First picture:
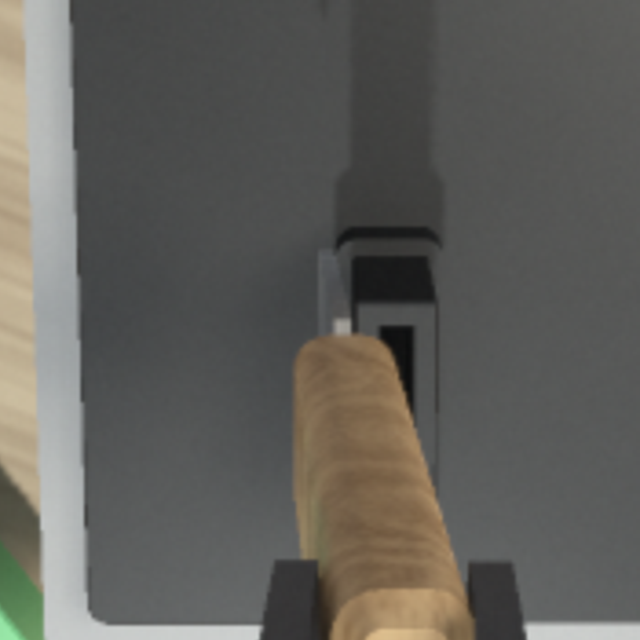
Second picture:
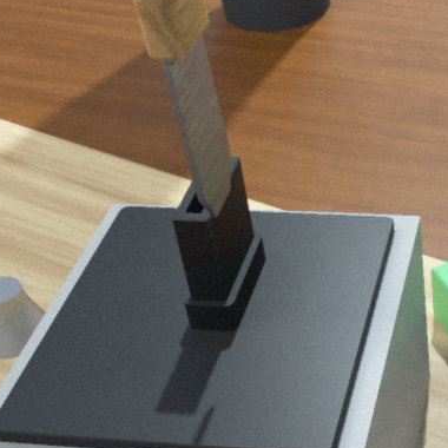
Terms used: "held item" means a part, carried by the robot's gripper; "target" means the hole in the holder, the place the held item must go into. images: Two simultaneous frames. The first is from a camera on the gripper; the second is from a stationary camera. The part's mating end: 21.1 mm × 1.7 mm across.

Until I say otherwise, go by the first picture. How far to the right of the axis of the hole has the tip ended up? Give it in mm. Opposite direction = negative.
-8.6
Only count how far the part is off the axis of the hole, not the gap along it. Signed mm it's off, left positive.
8.6 mm
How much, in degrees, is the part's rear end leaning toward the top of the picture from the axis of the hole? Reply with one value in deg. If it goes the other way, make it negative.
0
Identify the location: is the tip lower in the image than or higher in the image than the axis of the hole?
higher
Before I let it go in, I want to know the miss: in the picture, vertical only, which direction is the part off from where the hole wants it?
Up
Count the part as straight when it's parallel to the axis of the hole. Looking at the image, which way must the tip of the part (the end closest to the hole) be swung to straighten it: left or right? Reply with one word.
right
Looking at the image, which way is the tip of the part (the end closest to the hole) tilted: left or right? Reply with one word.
left
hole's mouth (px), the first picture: (396, 423)
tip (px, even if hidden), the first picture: (322, 325)
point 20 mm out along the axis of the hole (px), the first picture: (401, 473)
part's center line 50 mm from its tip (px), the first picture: (347, 450)
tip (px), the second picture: (222, 203)
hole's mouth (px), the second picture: (206, 186)
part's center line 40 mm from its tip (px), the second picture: (183, 52)
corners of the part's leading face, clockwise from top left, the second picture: (227, 188), (230, 188), (216, 217), (213, 217)
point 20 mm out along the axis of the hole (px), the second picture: (192, 117)
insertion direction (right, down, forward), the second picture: [0.05, 0.76, 0.64]
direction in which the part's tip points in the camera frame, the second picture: [0.10, 0.76, 0.64]
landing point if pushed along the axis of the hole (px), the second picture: (225, 216)
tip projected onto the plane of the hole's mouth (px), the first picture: (322, 317)
